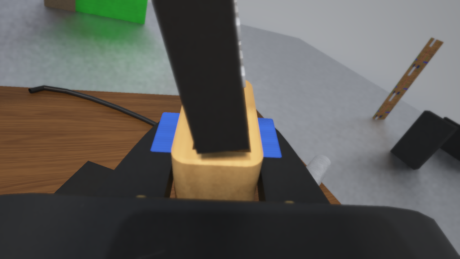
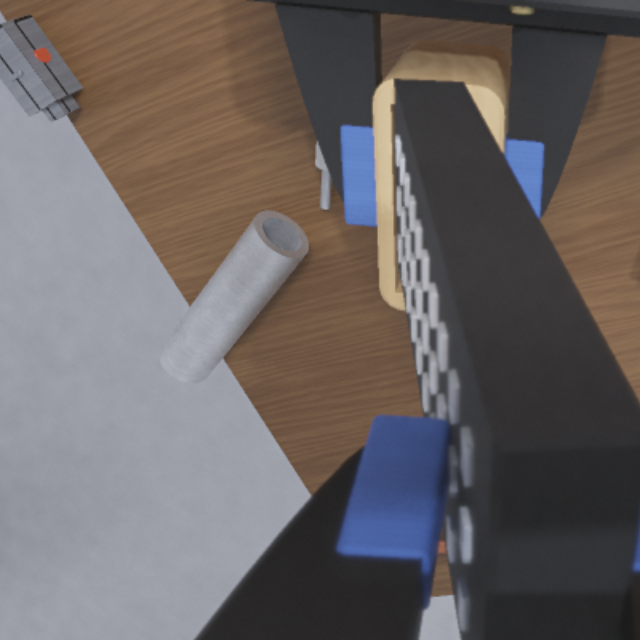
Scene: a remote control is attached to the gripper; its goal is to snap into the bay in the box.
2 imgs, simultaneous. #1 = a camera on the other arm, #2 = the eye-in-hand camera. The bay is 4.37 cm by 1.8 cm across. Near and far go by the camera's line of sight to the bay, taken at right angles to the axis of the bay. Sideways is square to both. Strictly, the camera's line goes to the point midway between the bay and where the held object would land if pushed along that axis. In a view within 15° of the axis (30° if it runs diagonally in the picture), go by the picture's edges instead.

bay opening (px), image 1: (222, 110)
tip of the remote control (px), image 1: (223, 111)
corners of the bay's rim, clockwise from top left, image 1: (202, 80), (243, 83), (251, 152), (192, 149)
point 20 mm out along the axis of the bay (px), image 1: (226, 59)
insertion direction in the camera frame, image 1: [-0.08, 0.78, 0.62]
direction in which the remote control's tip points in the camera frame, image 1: [0.13, 0.77, 0.63]
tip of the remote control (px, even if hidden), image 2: (429, 176)
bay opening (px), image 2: (432, 206)
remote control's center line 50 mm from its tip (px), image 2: (455, 264)
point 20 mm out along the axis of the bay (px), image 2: (422, 238)
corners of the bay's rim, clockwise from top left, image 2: (390, 103), (474, 111), (470, 298), (395, 292)
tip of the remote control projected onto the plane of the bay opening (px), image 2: (432, 168)
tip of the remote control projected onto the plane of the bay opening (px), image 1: (222, 124)
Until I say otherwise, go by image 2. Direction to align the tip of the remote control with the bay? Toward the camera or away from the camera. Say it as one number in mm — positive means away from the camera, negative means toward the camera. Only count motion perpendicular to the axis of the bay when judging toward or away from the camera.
8.2
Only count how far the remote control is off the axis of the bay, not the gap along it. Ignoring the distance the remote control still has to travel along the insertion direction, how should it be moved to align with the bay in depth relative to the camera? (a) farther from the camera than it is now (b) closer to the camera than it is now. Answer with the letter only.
a
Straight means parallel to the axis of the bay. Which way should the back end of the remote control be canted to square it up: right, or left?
It should be canted left.
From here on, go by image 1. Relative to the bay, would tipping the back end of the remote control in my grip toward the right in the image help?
Yes
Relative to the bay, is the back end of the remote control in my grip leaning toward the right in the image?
No
